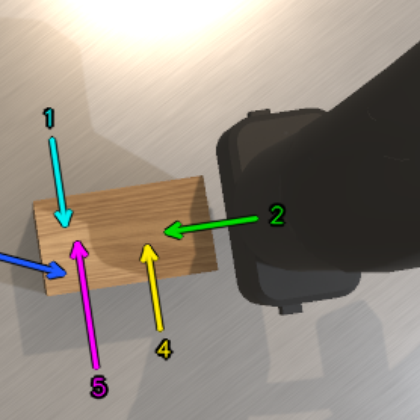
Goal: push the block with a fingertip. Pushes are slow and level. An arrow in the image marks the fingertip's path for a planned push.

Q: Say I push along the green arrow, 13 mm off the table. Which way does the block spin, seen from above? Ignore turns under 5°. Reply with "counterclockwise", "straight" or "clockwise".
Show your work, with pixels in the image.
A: The push goes from (256, 218) to (167, 231).
In the image, it goes mostly left.
The center of mass is at (119, 238).
The push's line passes through the center of mass.
Pushing left, through the center of mass, slides it with almost no turn.
Answer: straight
